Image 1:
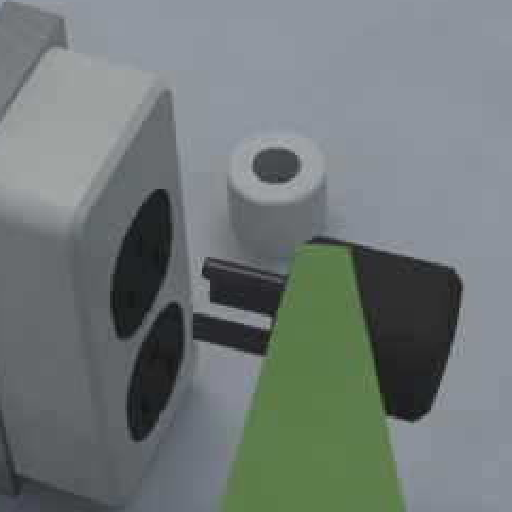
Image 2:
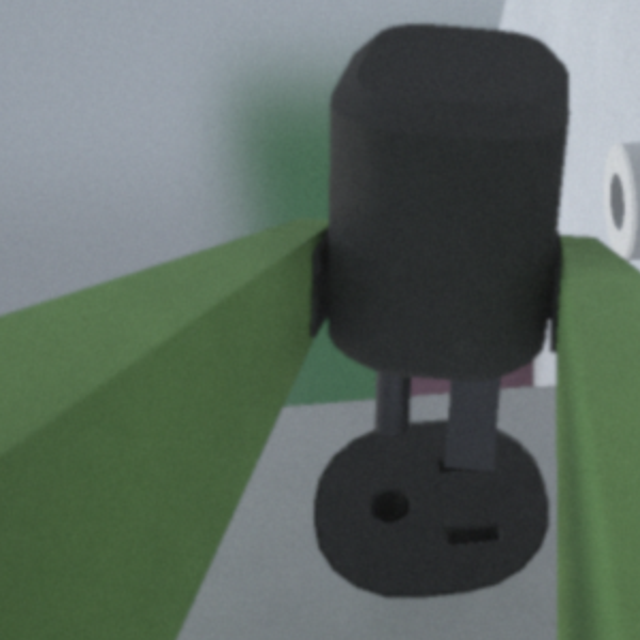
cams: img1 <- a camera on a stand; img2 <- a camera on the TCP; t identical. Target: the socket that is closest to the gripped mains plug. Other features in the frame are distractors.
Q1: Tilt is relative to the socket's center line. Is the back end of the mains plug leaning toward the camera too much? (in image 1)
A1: No
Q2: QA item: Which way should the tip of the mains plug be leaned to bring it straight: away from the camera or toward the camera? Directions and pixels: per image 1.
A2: The tip should be leaned 6° away from the camera.
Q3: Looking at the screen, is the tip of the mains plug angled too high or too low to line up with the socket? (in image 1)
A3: Too low
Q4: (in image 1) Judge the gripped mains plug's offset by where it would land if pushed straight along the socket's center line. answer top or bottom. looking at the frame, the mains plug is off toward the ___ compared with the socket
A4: bottom
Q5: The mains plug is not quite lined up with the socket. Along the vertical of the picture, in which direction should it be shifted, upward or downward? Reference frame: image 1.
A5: Upward
